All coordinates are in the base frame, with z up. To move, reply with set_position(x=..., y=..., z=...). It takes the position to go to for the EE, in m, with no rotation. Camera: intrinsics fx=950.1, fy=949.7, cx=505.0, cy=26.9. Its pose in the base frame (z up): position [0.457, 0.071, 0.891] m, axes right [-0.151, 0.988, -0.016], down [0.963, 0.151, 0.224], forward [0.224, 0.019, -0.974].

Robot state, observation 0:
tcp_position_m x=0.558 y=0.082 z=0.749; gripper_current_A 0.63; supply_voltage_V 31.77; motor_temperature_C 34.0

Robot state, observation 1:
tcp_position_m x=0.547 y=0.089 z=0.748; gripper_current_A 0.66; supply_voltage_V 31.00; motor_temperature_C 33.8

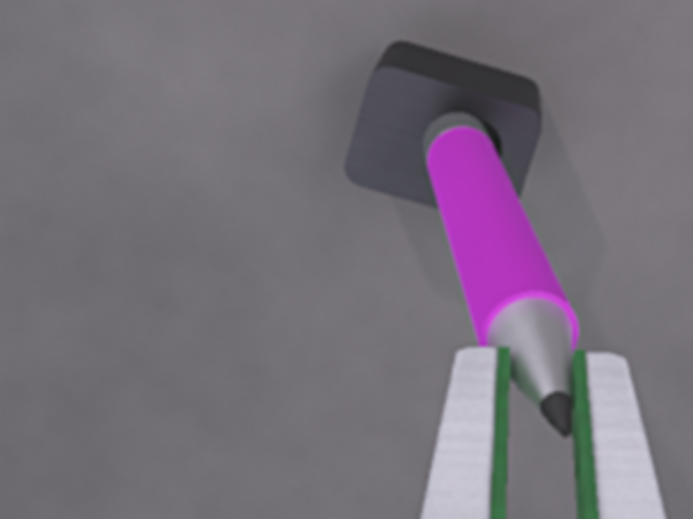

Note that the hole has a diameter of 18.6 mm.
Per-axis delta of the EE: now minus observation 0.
x=-0.011 y=0.007 z=-0.001
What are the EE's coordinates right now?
x=0.547 y=0.089 z=0.748
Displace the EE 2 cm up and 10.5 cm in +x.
set_position(x=0.652, y=0.089, z=0.768)
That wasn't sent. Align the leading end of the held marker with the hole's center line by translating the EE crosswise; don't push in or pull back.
set_position(x=0.552, y=0.093, z=0.748)
